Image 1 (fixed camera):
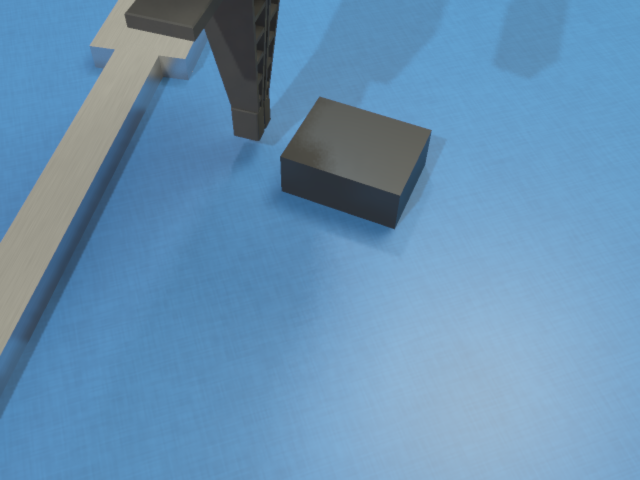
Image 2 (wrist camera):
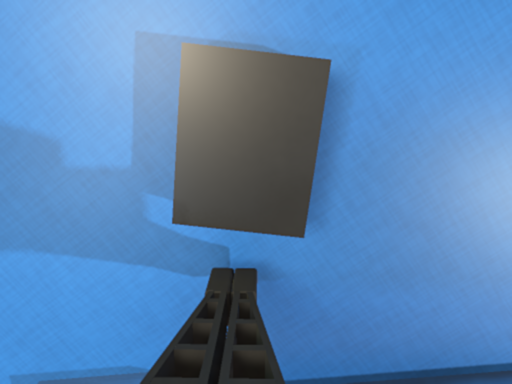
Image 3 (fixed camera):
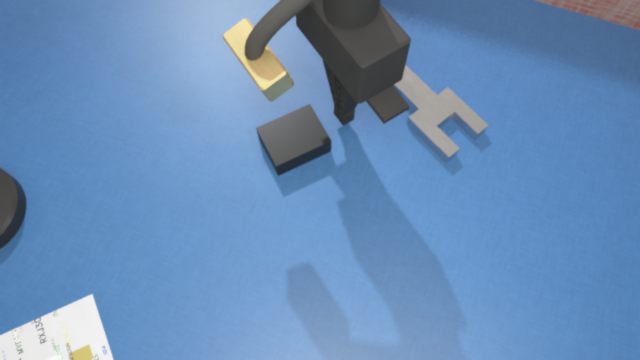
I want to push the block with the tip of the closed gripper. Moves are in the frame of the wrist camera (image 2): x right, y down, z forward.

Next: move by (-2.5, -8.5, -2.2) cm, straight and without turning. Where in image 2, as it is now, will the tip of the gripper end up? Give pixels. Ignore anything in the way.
(152, 37)

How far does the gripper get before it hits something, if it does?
About 2.1 cm
